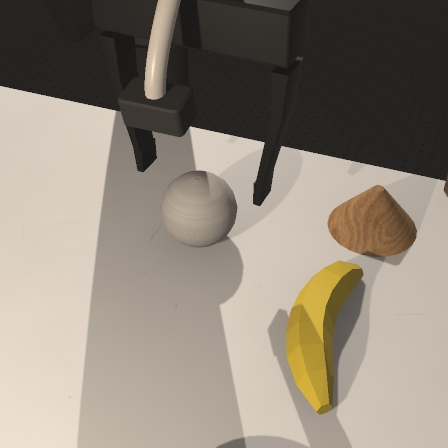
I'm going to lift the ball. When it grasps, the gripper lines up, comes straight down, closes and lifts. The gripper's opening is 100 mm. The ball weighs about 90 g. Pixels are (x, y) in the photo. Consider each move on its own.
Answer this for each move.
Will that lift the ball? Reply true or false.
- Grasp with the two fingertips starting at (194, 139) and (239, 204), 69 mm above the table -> false
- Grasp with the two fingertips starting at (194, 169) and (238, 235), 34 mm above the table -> true
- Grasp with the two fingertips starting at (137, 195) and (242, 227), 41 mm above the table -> true
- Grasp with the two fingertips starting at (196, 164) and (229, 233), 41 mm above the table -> true
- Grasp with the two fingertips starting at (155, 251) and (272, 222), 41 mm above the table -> false
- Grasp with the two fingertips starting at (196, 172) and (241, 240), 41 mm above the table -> true
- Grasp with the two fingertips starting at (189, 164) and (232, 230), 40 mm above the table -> true
